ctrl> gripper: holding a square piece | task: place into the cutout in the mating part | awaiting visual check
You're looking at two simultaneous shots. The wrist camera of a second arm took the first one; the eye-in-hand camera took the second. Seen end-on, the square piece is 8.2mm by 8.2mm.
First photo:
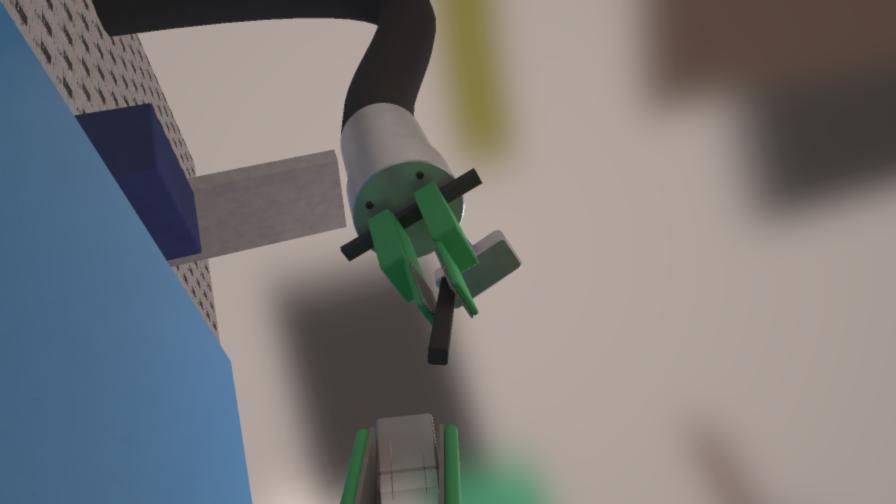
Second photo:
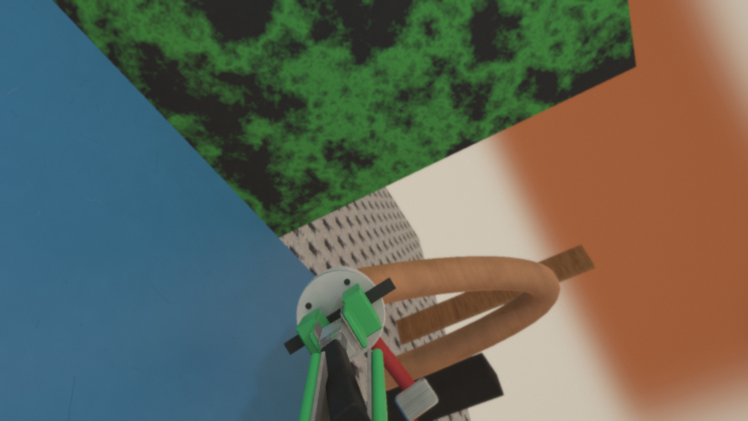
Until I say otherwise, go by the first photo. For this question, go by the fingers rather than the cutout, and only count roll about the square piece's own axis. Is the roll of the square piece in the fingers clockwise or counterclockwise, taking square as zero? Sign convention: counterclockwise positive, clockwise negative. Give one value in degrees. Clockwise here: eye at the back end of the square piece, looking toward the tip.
32
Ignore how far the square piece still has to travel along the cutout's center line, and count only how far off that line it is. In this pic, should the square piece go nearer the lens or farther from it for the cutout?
Nearer
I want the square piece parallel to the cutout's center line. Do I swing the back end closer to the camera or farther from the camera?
closer
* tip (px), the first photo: (437, 356)
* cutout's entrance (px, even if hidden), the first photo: (405, 437)
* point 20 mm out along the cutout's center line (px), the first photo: (402, 392)
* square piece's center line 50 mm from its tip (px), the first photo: (445, 303)
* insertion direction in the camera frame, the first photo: [0.12, 0.39, -0.91]
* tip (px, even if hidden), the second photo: (333, 352)
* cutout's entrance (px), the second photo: (336, 348)
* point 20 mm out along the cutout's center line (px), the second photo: (334, 364)
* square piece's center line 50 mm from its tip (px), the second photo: (343, 392)
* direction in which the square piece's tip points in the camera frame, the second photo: [-0.14, 0.06, 0.99]
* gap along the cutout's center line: 67.9 mm
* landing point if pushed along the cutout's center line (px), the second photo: (341, 303)
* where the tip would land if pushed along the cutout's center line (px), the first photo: (461, 485)
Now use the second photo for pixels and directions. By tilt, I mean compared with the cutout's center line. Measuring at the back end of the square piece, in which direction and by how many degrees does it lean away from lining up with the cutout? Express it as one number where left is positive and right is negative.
-5°
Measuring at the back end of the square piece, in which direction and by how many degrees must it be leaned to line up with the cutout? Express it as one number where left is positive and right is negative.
+5°
